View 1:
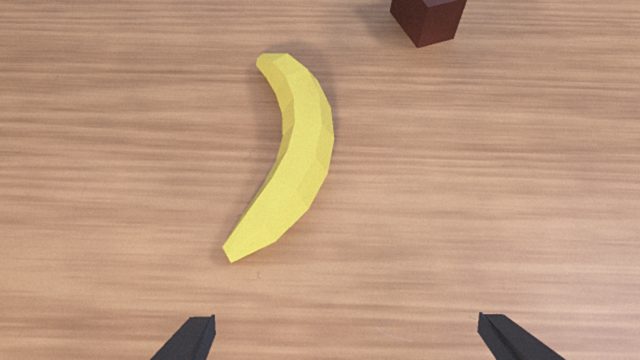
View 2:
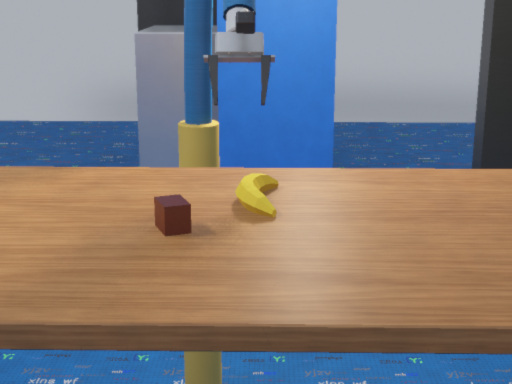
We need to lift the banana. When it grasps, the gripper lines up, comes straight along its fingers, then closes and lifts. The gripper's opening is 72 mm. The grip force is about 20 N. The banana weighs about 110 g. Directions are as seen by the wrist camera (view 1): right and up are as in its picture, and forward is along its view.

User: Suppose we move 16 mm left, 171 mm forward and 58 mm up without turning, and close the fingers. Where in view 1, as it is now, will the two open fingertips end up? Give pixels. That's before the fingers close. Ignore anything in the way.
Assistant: (254, 151) and (360, 151)

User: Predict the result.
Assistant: It's held firmly, and lifts cleanly.
